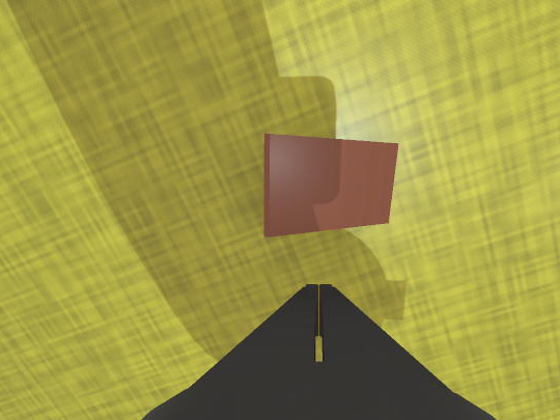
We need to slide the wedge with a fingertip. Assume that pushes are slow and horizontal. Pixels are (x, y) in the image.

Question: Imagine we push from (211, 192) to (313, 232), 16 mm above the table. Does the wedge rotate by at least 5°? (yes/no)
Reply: yes

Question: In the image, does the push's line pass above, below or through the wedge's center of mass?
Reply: Below it

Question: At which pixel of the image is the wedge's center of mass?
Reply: (318, 183)
